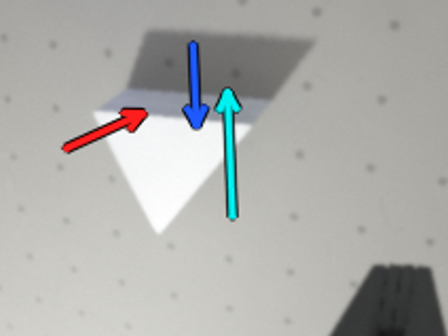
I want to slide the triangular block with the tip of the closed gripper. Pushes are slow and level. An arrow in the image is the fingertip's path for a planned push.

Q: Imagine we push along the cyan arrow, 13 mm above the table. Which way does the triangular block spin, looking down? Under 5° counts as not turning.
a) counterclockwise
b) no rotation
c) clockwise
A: a
